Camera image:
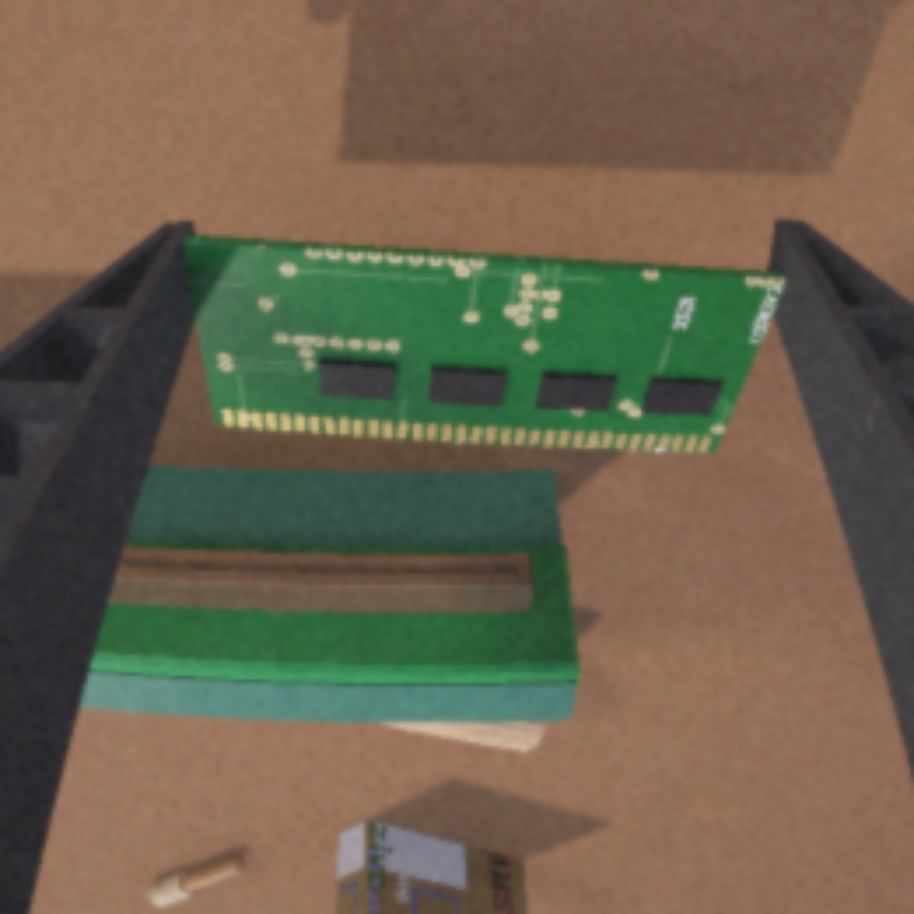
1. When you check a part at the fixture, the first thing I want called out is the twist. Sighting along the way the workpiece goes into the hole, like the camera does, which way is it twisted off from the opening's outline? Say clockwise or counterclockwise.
clockwise
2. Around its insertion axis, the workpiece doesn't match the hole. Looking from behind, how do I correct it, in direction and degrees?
Counter-clockwise by 2°
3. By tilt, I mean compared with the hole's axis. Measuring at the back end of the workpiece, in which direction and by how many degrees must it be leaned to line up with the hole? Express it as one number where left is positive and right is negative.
+2°
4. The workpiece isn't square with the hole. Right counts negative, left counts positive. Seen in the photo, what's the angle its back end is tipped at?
-2°
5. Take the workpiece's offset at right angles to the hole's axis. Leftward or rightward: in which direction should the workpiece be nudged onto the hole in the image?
Leftward
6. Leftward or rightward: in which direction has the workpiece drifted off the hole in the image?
Rightward
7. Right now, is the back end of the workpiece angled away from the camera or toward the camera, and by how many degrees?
Toward the camera, 8 degrees
